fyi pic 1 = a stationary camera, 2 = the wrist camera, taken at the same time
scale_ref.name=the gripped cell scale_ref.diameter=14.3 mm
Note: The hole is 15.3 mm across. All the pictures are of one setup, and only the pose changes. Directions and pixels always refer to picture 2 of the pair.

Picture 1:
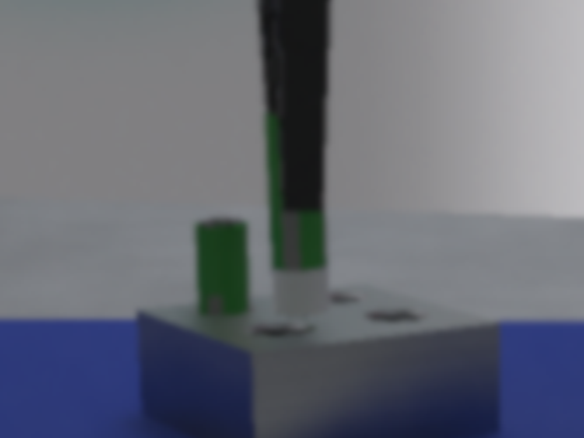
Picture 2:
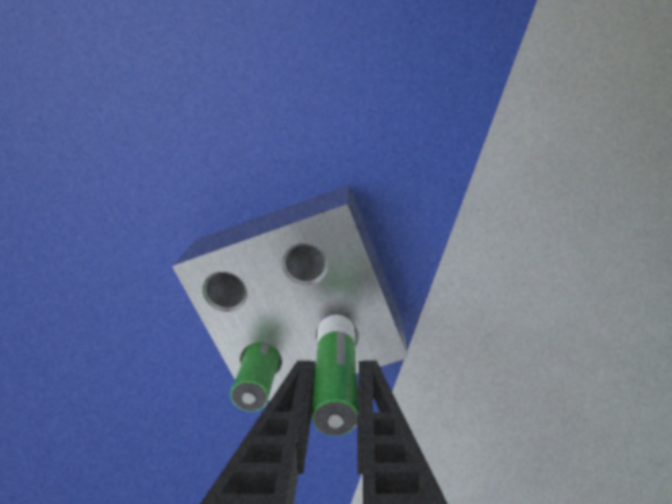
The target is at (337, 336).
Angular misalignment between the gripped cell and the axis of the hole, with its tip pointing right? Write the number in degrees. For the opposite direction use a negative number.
-3

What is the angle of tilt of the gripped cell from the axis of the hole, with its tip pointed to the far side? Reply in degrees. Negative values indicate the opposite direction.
-1

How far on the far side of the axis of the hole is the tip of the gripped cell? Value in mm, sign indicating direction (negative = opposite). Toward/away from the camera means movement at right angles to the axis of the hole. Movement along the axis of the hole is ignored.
-5.5

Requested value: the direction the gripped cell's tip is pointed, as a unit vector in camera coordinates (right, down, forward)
[-0.05, -0.40, 0.91]

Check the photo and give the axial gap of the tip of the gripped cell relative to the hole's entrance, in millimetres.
4.4 mm

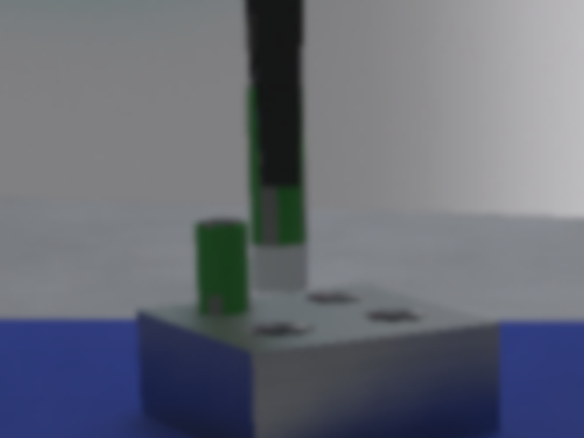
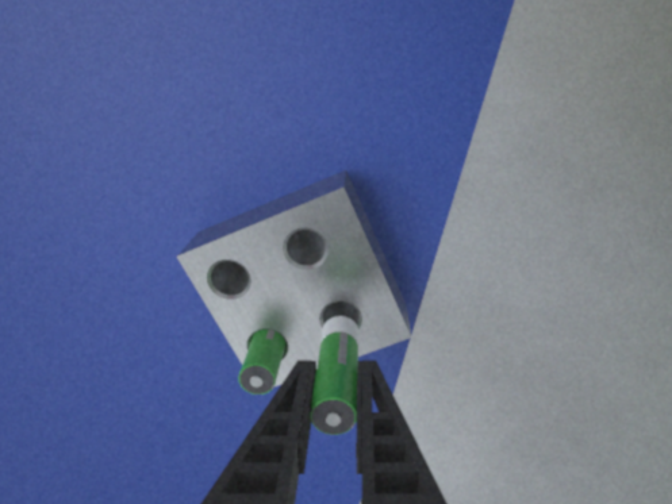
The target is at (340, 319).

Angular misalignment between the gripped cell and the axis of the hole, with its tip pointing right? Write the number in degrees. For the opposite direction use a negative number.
0

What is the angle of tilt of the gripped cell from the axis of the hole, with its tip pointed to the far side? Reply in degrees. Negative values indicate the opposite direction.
0

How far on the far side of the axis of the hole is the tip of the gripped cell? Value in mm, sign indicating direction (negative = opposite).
-0.2

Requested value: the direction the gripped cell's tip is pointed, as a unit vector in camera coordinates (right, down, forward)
[0.00, -0.38, 0.93]

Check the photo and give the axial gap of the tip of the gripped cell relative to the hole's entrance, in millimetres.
10.3 mm

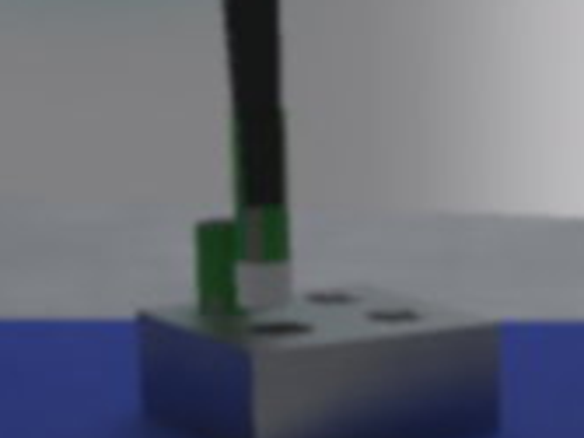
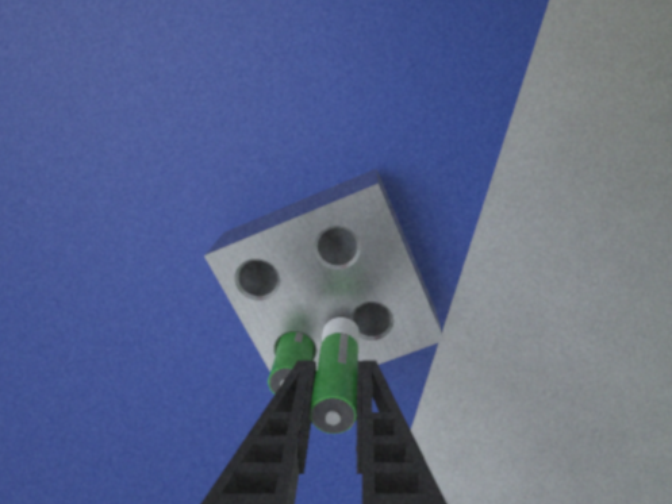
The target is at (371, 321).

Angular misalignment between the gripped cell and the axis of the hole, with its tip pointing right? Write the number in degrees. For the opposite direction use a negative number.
0

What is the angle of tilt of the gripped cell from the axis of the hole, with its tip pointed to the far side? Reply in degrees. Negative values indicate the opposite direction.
-1

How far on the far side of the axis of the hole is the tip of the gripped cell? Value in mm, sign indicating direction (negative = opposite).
3.5

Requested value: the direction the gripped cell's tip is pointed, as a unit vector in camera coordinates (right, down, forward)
[0.01, -0.36, 0.93]

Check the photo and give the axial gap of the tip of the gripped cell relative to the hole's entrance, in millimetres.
4.1 mm

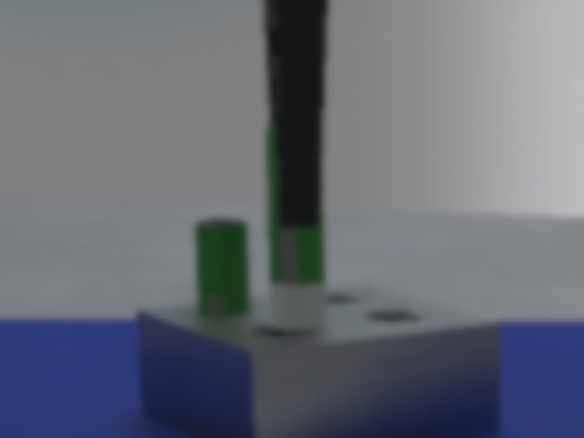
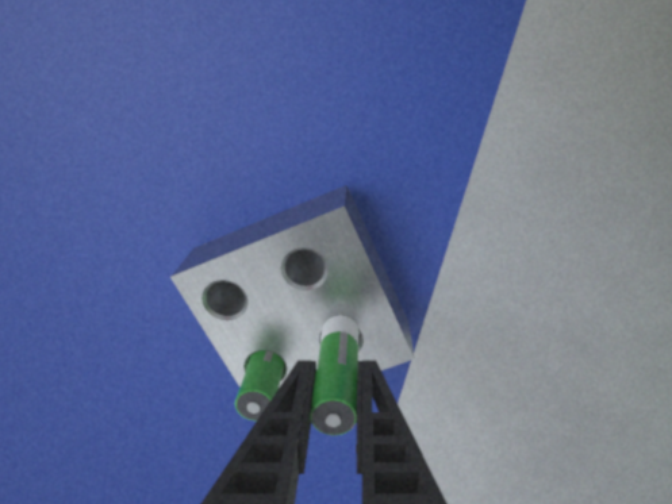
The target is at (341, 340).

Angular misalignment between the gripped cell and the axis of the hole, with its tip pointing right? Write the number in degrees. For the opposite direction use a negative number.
0

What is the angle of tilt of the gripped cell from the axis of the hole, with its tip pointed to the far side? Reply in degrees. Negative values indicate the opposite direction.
0

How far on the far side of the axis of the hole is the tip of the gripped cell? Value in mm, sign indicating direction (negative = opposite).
-4.6

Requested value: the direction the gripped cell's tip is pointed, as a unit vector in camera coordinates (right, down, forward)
[0.00, -0.39, 0.92]

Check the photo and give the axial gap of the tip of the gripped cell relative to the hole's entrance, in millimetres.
0.5 mm

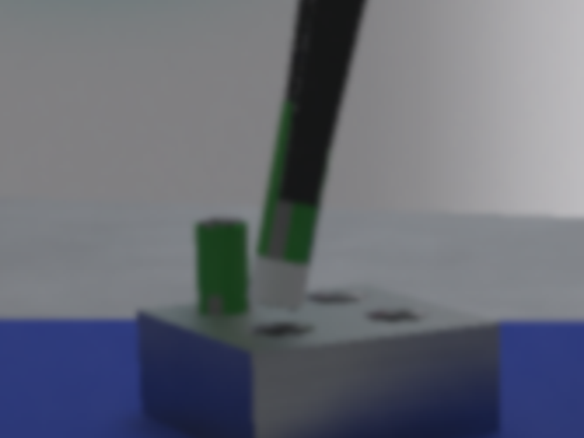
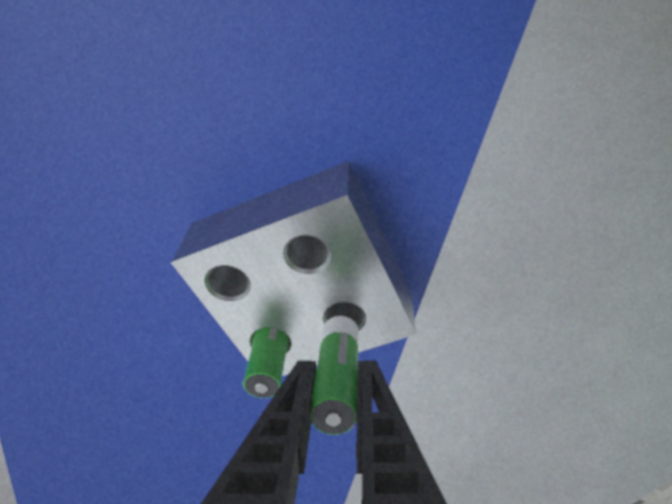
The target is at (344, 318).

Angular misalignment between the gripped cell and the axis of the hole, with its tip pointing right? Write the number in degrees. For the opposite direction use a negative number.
1

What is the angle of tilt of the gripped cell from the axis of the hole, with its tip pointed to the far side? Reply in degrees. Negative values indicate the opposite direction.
12

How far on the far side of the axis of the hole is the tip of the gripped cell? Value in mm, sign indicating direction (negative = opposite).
1.3

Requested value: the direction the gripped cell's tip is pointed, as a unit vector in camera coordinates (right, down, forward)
[0.00, -0.38, 0.93]

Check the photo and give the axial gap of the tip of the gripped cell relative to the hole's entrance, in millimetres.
6.4 mm

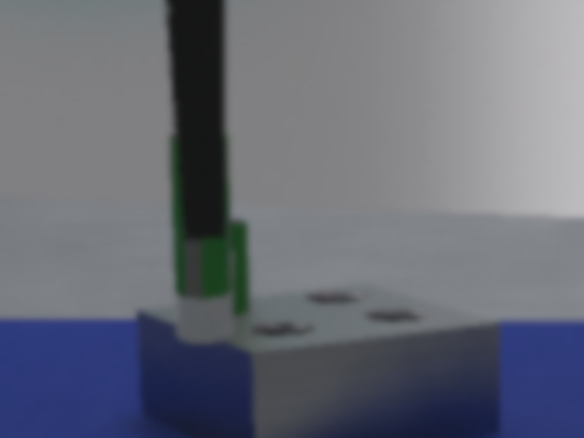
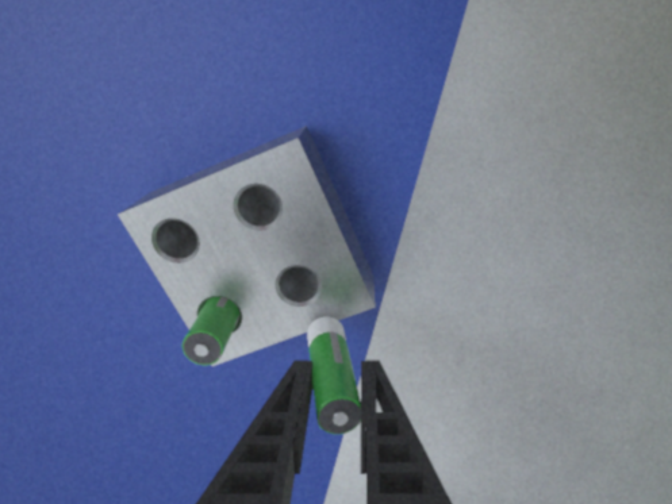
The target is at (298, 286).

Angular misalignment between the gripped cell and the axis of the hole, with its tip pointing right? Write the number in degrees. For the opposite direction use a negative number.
-9

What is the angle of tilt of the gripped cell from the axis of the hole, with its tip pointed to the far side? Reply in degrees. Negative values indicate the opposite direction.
2

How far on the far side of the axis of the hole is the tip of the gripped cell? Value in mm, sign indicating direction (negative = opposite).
17.1

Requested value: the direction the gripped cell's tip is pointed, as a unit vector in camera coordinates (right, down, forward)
[-0.16, -0.37, 0.91]

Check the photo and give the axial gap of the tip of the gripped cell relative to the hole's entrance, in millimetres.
1.2 mm
